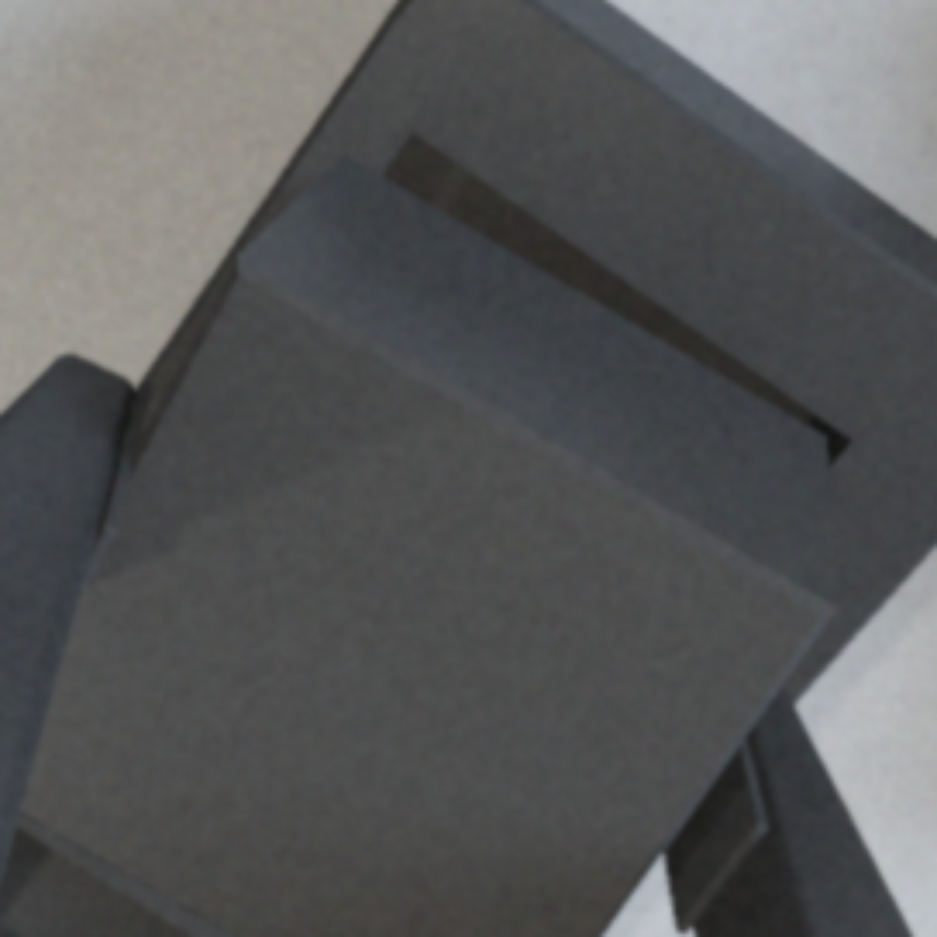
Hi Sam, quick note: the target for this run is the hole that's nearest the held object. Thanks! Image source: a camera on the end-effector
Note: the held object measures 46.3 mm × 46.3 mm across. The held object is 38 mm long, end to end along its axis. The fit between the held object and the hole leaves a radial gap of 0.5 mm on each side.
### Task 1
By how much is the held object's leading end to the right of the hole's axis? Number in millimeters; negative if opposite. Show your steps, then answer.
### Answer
Leading end at [451, 514], hole at [479, 491]
Gap along the axis ≈ 8.4 mm
Pushed straight in, it lands at [459, 478]
Its miss has a component of 23.0 px to the left
Scale that way ≈ 11.03 px/mm
Offset = 23.0 / 11.03 = 2.1 mm
Final answer: -2.1
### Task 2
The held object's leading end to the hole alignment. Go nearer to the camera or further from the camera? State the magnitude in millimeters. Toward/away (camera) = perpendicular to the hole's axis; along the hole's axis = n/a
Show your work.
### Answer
Leading end at [451, 514], hole at [479, 491]
Gap along the axis ≈ 8.4 mm
Pushed straight in, it lands at [459, 478]
Its miss has a component of 8.3 px nearer to the camera
Scale that way ≈ 10.18 px/mm
Offset = 8.3 / 10.18 = 0.8 mm
Final answer: 0.8 mm further
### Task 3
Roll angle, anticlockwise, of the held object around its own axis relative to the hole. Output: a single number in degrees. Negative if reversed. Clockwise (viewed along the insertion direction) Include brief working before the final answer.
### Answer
Across its leading end, its midline runs from [228, 385] to [672, 643]
Matched to the hole, that would run from [241, 364] to [657, 662]
So it's rolled about 6° anticlockwise
Final answer: 6
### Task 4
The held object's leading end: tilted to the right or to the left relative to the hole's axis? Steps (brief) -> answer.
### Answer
Leading end at [451, 514]
30 mm back along its center line: [392, 655]
If it were straight, that would be at [417, 672]
The difference has a component of 27.9 px to the left
At about 13.54 px/mm, that's 27.9 / 13.54 = 2.1 mm
Its tail end leans asin(2.1 / 30) = 4° that way, so its leading end points to the right
Final answer: Right
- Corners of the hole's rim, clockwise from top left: [412, 131], [853, 440], [539, 809], [127, 539]
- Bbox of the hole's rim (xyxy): [127, 131, 853, 809]
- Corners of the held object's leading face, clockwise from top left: [349, 165], [812, 437], [544, 832], [119, 586]
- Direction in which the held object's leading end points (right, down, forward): [0.17, -0.33, 0.93]
